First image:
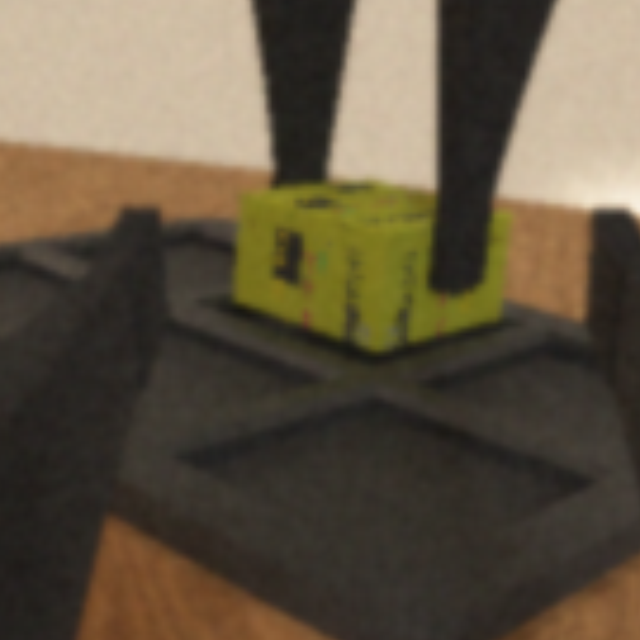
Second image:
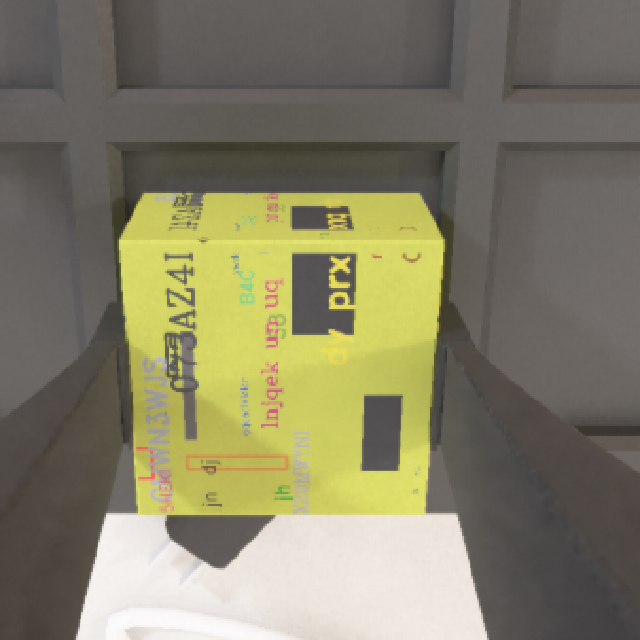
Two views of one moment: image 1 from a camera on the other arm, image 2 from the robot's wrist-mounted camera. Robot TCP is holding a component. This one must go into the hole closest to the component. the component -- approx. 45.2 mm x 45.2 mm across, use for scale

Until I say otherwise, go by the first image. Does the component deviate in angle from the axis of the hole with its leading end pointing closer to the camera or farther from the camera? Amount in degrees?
0 degrees
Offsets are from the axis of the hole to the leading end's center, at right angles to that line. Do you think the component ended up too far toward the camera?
No
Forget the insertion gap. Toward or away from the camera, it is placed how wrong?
Too far away from the camera
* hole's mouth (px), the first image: x=360, y=312
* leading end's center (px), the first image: x=367, y=310
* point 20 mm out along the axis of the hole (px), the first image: x=367, y=230
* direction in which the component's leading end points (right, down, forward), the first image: [-0.09, 0.97, 0.23]
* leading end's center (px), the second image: x=281, y=320
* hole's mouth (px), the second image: x=283, y=306
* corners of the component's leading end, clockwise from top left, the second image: x=143, y=192, x=419, y=192, x=405, y=434, x=158, y=434
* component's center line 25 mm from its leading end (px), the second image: x=281, y=383
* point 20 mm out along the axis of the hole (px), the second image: x=283, y=354
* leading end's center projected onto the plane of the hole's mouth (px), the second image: x=281, y=320
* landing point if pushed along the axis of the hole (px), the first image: x=367, y=311
